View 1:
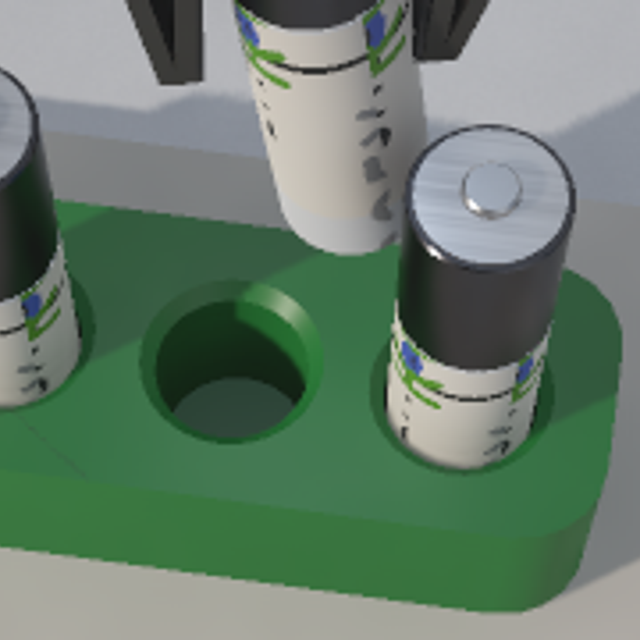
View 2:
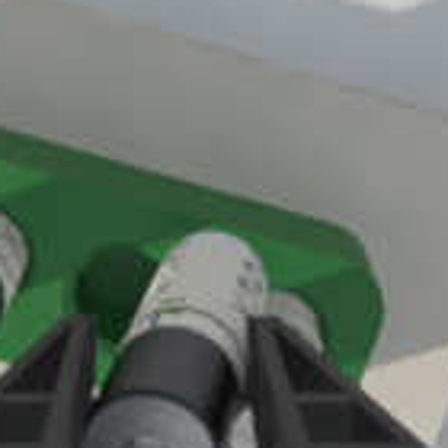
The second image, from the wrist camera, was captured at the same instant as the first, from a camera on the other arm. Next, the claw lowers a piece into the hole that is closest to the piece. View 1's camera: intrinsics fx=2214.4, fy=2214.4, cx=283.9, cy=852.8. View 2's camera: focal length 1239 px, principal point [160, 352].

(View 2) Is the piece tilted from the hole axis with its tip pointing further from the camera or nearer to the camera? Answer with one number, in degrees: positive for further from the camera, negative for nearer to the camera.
-1
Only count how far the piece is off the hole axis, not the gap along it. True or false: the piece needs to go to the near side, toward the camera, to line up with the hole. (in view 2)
False
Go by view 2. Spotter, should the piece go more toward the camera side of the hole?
No
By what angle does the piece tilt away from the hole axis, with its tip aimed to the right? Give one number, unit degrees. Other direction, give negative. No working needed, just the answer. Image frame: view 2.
7
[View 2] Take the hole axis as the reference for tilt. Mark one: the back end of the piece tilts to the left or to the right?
left
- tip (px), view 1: [356, 187]
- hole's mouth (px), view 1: [231, 361]
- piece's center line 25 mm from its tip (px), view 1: [325, 20]
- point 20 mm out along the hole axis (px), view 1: [225, 247]
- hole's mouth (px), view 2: [123, 301]
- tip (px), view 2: [213, 282]
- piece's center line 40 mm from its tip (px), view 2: [164, 411]
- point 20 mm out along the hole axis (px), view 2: [114, 353]
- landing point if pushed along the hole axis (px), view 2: [213, 249]
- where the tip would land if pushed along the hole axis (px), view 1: [352, 272]
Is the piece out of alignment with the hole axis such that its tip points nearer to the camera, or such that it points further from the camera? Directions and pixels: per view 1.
further
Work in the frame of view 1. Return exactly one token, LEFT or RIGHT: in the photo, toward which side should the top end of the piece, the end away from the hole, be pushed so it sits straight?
RIGHT
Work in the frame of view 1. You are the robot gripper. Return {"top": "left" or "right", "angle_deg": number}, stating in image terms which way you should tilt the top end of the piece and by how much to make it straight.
{"top": "right", "angle_deg": 7}
